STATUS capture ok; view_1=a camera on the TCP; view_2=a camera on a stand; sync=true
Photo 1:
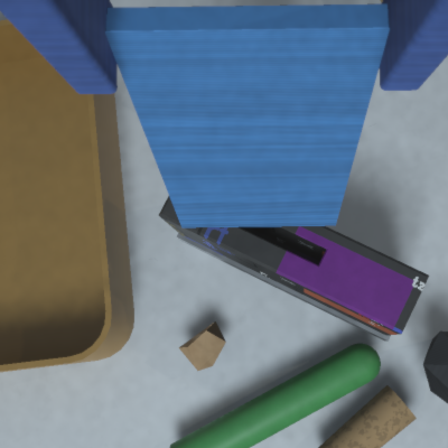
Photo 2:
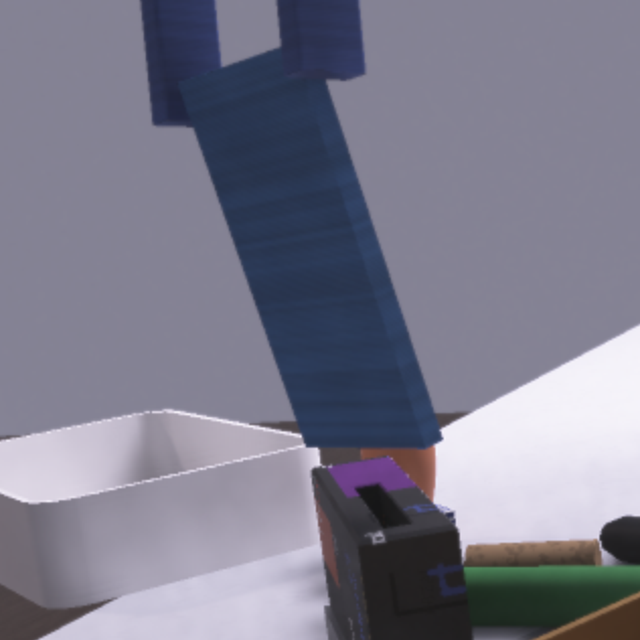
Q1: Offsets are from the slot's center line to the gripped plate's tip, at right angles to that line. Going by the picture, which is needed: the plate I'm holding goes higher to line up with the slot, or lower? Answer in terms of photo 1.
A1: higher
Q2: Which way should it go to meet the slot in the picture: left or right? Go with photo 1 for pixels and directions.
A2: Left
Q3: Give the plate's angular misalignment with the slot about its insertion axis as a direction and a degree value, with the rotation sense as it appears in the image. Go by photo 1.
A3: anticlockwise 28 deg
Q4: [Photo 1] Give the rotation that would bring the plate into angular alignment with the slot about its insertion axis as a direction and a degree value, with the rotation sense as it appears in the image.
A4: clockwise 28 deg
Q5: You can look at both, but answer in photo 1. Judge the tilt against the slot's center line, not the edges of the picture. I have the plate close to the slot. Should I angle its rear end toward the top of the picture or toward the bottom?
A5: Bottom
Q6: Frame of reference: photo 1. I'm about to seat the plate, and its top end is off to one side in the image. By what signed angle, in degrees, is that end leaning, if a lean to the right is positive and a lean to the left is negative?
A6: 3°
